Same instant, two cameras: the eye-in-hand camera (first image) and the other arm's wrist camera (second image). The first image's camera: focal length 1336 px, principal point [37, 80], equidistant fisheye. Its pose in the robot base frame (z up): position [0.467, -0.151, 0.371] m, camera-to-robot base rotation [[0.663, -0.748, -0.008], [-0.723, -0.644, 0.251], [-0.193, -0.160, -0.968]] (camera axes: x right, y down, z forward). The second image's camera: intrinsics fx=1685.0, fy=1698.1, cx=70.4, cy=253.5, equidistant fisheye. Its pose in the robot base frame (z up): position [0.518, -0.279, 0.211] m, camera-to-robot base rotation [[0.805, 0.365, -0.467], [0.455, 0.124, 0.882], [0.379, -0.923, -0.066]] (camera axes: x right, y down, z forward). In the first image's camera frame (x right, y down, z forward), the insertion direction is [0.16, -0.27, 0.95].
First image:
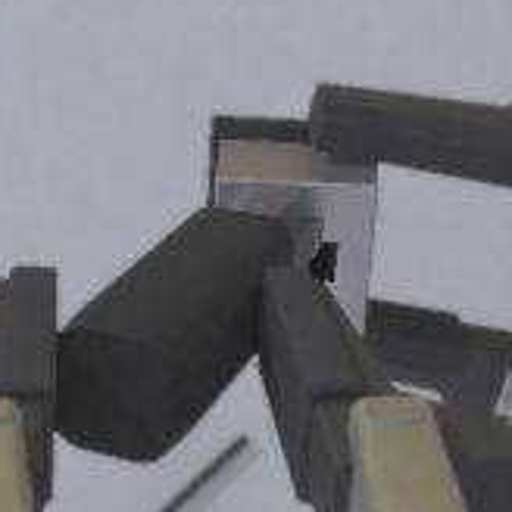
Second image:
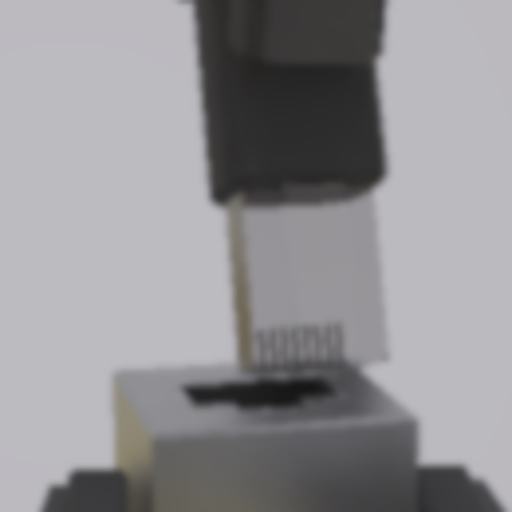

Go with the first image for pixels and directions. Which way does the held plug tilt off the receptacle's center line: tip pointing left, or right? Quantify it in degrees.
19 deg right
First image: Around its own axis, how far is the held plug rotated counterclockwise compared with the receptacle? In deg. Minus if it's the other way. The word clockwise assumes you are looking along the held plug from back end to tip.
1
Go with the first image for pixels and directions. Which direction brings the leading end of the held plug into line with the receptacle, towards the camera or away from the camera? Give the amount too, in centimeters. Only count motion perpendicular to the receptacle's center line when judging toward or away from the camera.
0.55 cm away
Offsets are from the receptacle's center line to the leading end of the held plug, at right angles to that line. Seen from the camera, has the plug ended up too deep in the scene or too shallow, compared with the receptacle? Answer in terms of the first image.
Too shallow
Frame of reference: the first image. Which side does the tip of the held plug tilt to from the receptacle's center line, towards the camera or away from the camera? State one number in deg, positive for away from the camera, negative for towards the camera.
2
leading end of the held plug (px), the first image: [279, 224]
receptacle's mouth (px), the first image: [291, 259]
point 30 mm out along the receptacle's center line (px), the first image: [295, 367]
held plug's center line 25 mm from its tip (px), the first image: [207, 297]
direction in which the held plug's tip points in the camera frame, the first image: [0.47, -0.24, 0.85]
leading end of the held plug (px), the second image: [313, 368]
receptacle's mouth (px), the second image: [257, 391]
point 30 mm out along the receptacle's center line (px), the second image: [253, 26]
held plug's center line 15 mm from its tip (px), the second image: [298, 193]
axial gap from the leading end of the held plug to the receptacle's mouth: 0.11 cm
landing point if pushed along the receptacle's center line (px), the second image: [313, 381]
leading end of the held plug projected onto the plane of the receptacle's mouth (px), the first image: [279, 220]
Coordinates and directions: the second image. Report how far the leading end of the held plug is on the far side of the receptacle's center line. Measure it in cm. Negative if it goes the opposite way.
0.32
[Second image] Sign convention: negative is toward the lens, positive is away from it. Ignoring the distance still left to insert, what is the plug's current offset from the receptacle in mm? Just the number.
3.2
